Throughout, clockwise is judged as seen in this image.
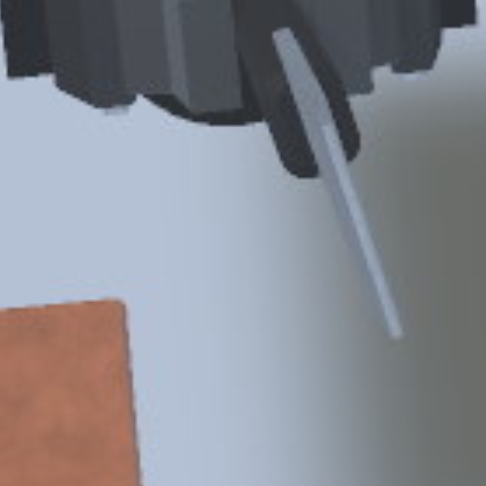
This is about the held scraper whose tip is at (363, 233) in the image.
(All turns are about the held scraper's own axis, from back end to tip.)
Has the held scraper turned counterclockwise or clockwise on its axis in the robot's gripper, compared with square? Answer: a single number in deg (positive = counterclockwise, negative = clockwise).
13.4
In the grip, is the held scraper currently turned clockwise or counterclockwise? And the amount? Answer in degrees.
13.4° counterclockwise
